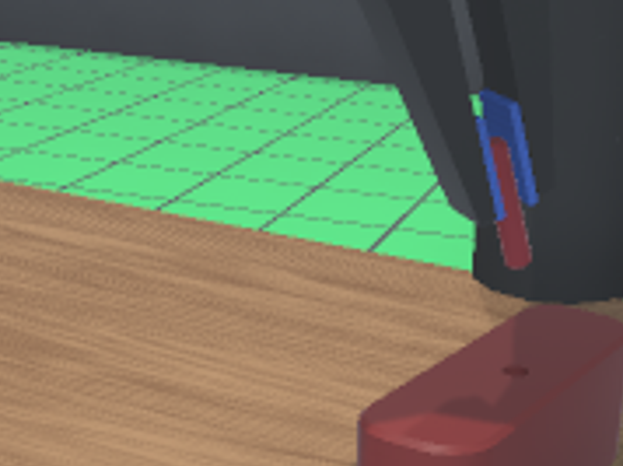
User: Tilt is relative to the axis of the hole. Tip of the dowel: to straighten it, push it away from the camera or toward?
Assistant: Toward

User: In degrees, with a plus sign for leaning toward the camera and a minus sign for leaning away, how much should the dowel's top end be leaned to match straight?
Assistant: -13°

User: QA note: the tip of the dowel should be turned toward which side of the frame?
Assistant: Left

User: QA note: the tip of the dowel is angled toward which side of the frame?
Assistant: Right
